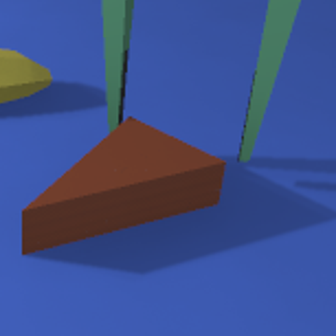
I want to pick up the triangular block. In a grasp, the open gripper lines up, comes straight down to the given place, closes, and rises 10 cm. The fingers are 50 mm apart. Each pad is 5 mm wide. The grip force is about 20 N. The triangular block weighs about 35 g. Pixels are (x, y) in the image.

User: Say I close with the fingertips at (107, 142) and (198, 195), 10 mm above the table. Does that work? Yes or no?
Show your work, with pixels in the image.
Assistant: Way in: clear.
The fingers overlap it by 9 mm from their tips.
Width at the pads: 42 mm
Once gripped, the pads press on it about 15° from head-on.
Weight: about 35 g
Center of mass: (127, 181), 14 mm horizontally from the middle of where it's gripped
The pads can hold that.
Answer: Yes
